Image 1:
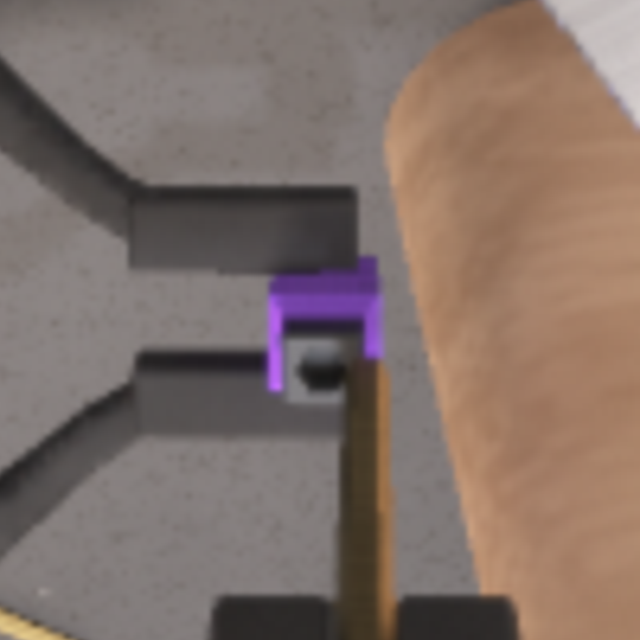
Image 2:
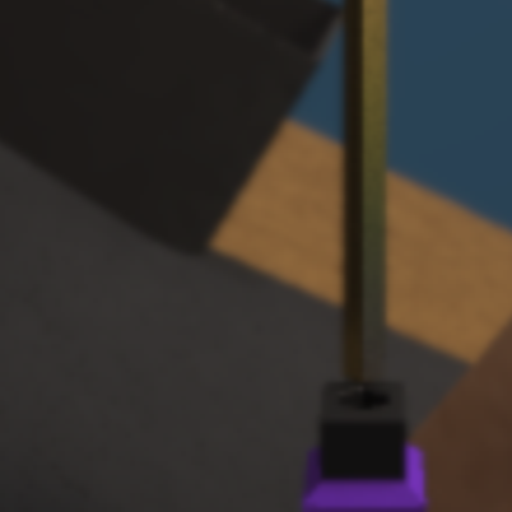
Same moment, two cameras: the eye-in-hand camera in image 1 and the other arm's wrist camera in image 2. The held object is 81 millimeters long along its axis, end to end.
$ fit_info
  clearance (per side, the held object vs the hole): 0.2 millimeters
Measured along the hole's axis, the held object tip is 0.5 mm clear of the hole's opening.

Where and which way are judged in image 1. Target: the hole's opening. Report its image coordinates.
(322, 371)
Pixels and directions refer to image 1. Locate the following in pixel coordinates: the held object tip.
(366, 372)
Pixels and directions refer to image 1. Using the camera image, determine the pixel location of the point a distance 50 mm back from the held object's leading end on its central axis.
(364, 612)
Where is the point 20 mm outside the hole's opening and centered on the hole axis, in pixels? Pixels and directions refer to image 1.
(316, 449)
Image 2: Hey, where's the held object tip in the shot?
(364, 375)
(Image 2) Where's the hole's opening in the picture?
(363, 398)
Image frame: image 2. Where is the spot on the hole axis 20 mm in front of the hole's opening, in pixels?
(363, 177)
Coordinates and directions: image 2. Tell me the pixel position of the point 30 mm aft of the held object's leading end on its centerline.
(363, 46)
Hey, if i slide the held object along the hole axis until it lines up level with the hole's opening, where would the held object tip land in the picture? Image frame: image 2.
(364, 379)
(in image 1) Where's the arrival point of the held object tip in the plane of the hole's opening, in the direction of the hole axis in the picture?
(366, 371)
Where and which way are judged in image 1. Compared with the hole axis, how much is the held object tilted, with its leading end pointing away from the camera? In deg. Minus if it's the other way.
0
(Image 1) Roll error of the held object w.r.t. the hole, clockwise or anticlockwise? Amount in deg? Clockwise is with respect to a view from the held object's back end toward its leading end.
Unclear from this view: somewhere between 13° clockwise and 20° anticlockwise. I'd look again from closer, or from another side.
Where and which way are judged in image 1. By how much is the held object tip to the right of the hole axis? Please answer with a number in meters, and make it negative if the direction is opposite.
0.004
